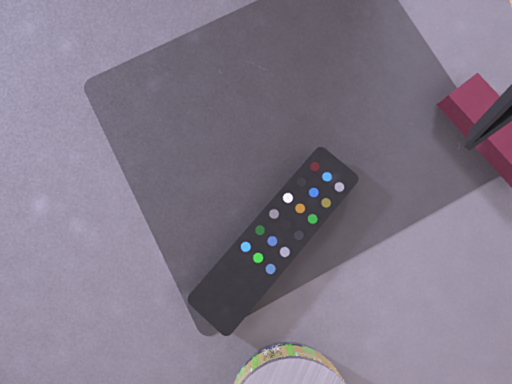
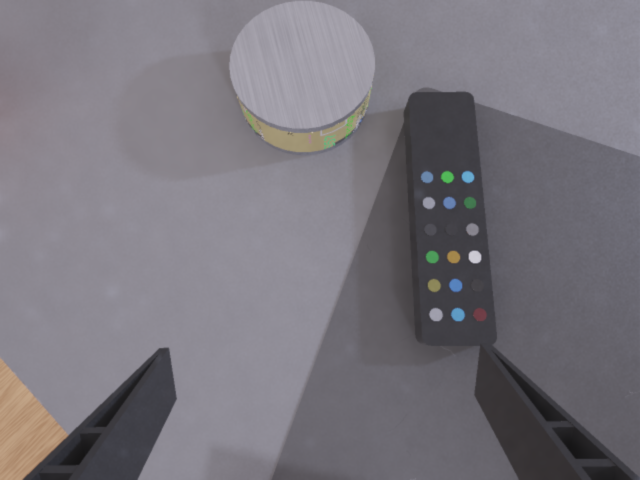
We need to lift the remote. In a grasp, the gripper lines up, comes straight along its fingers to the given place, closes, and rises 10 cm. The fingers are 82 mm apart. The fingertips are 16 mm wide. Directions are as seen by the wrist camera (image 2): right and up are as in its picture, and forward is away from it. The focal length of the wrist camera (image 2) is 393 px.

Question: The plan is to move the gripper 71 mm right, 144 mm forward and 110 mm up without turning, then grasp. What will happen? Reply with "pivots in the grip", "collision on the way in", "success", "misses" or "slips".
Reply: success

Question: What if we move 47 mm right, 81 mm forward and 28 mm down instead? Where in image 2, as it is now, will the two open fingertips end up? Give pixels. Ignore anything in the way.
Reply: (334, 374) and (507, 371)

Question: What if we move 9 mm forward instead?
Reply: (184, 363) and (464, 359)

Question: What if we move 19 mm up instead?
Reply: (173, 304) and (477, 300)

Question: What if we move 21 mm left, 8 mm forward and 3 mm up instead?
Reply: (112, 352) and (393, 348)

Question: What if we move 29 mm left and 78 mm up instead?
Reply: (65, 84) and (369, 78)

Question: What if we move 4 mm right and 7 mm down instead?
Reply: (187, 399) and (491, 395)

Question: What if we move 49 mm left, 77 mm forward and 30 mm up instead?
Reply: (129, 254) and (305, 251)
